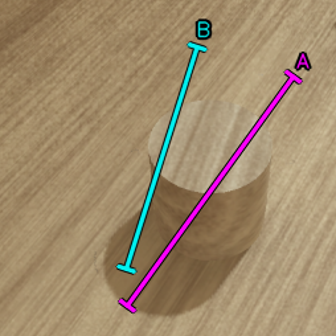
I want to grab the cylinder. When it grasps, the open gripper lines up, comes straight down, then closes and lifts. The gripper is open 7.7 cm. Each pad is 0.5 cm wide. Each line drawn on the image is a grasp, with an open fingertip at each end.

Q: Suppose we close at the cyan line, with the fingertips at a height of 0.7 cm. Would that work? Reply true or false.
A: false
